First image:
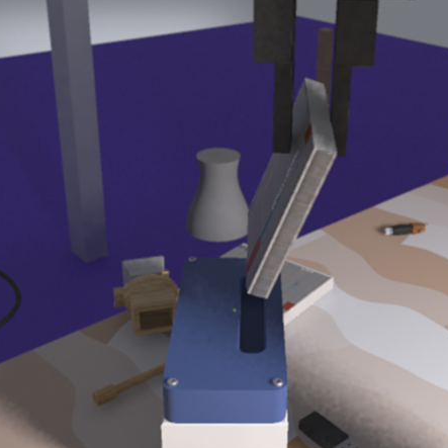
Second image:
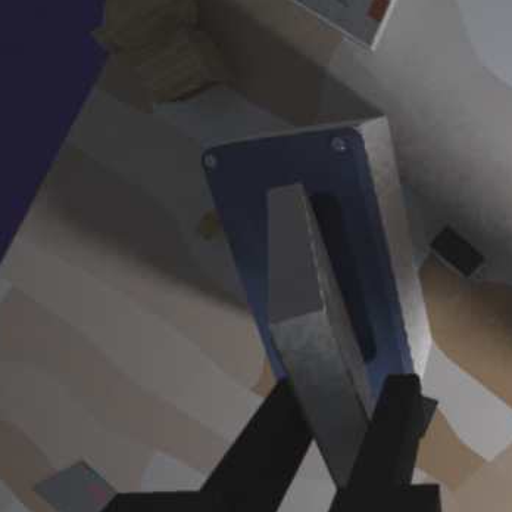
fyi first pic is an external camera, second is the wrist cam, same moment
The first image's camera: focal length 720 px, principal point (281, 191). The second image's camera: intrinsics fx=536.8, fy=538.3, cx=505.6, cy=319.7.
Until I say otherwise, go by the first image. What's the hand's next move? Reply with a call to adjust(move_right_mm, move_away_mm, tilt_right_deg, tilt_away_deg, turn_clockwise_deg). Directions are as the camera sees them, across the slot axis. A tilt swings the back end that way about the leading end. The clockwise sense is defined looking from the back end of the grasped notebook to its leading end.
adjust(-2.7, -11.4, -19, 9, 2)

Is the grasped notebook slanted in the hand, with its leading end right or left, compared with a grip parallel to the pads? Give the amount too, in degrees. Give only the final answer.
Left, 20 deg

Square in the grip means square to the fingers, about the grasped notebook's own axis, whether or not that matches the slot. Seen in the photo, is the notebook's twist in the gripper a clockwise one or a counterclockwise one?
It's a counterclockwise twist.

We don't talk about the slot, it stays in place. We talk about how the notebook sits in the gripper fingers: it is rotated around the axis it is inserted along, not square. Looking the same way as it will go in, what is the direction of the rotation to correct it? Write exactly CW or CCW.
CW
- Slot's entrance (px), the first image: (252, 310)
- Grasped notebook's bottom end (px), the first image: (257, 250)
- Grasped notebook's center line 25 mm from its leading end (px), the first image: (271, 220)
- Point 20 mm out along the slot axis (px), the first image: (252, 283)
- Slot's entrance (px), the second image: (343, 282)
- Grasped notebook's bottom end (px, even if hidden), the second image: (320, 286)
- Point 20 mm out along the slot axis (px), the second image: (331, 298)
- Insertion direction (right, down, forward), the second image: [-0.02, -0.41, 0.91]
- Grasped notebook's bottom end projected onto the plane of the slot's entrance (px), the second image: (342, 259)
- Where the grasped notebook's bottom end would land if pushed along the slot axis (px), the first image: (256, 300)

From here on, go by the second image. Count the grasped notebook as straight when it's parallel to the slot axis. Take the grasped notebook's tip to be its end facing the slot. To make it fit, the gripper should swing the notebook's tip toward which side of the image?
Right

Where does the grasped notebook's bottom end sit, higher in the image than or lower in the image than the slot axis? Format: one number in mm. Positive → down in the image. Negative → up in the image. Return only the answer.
-12

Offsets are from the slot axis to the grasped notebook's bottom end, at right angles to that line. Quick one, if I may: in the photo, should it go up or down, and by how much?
Down, 12 mm
